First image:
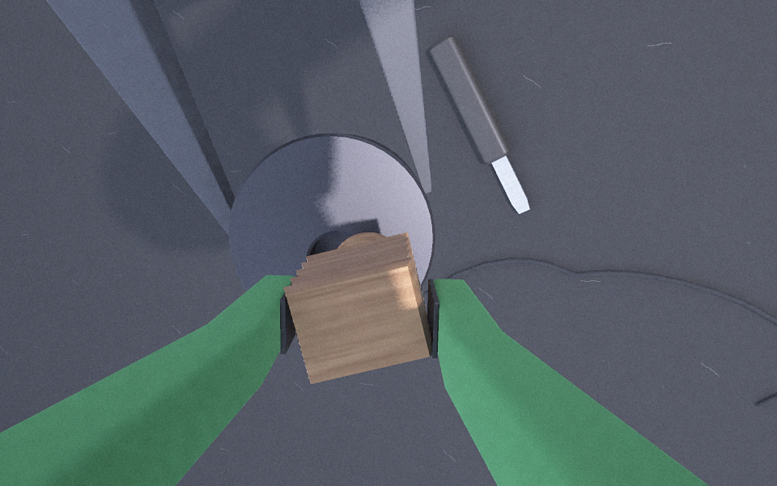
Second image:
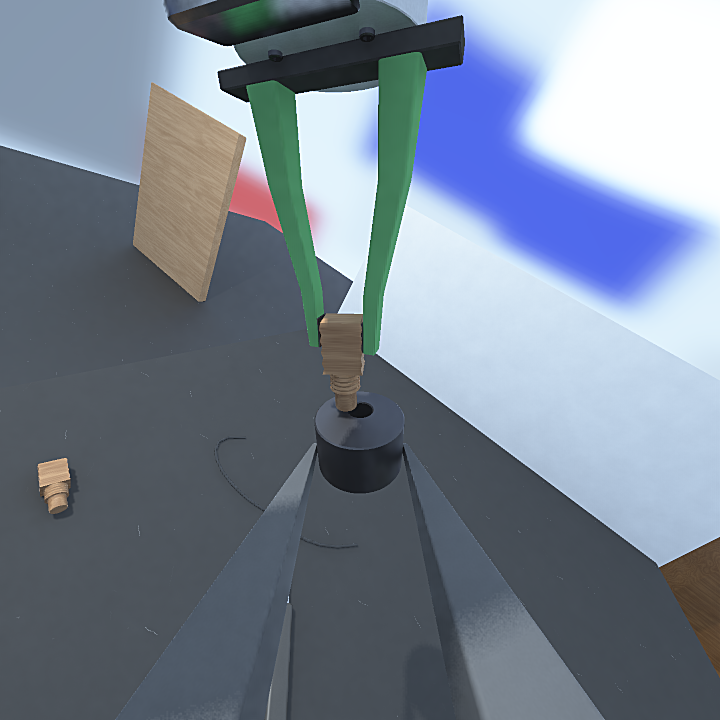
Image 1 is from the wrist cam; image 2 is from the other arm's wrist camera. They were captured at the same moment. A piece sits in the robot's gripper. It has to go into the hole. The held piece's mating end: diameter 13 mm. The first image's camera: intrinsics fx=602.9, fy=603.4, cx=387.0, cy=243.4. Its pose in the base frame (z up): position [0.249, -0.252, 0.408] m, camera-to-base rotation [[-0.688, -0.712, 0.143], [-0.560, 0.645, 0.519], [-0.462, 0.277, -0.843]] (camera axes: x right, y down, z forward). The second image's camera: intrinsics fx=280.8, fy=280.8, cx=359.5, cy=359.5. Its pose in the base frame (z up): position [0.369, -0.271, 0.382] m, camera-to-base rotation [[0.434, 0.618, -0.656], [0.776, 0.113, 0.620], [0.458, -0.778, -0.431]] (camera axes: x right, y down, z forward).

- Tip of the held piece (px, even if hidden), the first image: [370, 258]
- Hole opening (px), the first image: [337, 261]
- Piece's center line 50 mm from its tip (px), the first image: [360, 317]
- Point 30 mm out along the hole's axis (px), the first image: [324, 291]
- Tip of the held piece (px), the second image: [346, 405]
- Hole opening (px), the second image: [360, 409]
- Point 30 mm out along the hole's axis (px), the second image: [359, 365]
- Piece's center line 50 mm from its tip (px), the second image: [342, 327]
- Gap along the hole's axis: 2.3 mm
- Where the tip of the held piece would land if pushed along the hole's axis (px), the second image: [346, 408]
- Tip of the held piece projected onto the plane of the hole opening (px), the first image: [371, 256]
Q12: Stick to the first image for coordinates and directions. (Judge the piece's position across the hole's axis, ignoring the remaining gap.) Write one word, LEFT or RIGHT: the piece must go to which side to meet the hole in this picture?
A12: LEFT
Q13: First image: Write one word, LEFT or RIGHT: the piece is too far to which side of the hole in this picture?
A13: RIGHT
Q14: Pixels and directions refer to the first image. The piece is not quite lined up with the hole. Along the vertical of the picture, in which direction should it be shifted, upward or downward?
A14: Downward
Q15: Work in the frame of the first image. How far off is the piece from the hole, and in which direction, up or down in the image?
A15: 1.4 mm up
